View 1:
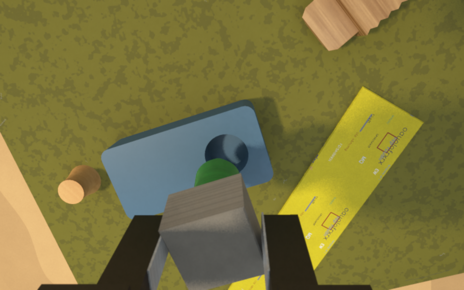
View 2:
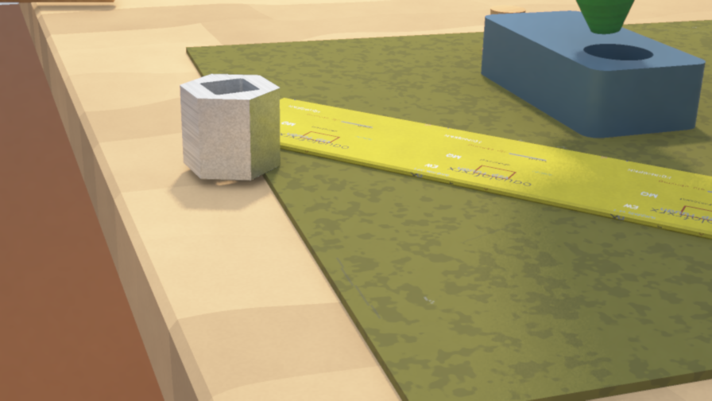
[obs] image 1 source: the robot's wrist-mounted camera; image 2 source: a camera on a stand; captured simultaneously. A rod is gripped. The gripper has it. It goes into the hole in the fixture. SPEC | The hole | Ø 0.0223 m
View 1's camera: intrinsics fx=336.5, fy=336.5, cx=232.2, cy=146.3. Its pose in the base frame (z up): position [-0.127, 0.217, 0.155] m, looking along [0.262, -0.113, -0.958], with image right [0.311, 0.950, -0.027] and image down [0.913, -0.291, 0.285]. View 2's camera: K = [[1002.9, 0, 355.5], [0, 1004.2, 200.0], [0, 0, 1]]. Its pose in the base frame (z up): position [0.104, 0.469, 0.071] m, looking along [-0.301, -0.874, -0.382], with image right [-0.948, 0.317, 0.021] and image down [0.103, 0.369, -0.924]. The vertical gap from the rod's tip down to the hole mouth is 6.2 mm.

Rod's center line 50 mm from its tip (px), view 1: (216, 230)
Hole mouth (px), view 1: (226, 155)
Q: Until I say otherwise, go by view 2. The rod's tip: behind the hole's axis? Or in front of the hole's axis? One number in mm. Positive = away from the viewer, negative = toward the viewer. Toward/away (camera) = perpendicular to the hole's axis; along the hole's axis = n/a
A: +2.6
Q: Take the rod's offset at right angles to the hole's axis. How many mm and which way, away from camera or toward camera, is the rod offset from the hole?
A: 2.6 mm away from the camera.
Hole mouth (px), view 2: (618, 51)
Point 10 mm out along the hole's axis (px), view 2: (621, 21)
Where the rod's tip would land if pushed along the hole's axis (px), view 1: (219, 162)
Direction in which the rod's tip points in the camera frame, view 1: [-0.02, -0.40, 0.92]
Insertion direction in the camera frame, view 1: [0.03, -0.28, 0.96]
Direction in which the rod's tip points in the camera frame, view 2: [0.10, 0.90, 0.43]
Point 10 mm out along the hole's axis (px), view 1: (225, 161)
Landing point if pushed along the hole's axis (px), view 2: (603, 48)
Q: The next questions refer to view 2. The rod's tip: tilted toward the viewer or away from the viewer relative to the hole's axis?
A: Away
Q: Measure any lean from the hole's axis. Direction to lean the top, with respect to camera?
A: Away from the camera.
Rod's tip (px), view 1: (218, 166)
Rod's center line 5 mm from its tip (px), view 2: (605, 15)
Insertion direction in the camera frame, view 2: [-0.02, 0.92, 0.38]
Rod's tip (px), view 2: (605, 30)
